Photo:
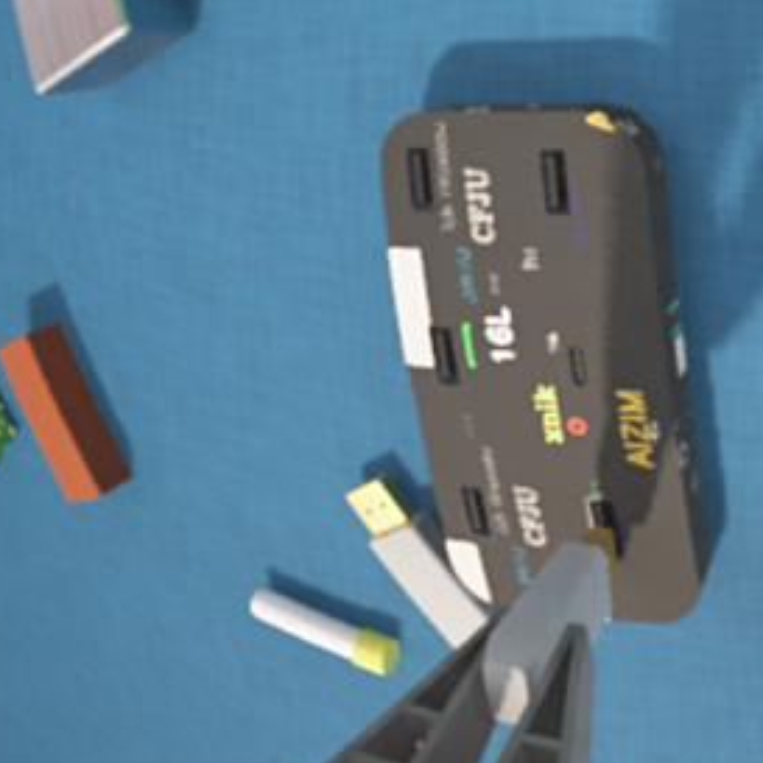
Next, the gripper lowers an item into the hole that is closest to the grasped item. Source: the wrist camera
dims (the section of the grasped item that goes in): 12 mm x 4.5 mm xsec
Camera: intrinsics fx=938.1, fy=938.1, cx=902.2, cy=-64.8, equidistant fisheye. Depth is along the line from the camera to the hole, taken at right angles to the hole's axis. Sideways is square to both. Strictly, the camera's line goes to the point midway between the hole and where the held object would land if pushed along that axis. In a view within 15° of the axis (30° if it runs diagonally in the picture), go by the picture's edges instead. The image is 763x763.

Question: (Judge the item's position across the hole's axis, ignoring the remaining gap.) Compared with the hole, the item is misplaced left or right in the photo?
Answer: Right
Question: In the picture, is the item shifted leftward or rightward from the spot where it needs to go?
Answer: It's shifted rightward.
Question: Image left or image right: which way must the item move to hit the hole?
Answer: Image left
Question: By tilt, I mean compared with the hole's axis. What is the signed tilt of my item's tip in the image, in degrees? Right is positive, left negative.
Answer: 3°
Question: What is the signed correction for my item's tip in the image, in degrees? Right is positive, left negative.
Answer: -3°
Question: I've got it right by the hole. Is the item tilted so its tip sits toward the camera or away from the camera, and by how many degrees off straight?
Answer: Tip away from the camera, 5°
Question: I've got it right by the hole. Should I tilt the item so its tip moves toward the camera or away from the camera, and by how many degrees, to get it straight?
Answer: Tip toward the camera, 5°
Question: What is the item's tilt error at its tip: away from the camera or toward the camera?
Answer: The tip is off by 5° away from the camera.
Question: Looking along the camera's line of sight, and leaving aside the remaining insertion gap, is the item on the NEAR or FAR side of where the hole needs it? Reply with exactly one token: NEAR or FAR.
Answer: FAR
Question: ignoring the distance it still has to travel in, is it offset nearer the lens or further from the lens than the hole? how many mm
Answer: further from the lens, 4 mm
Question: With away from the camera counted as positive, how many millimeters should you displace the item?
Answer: -4 mm
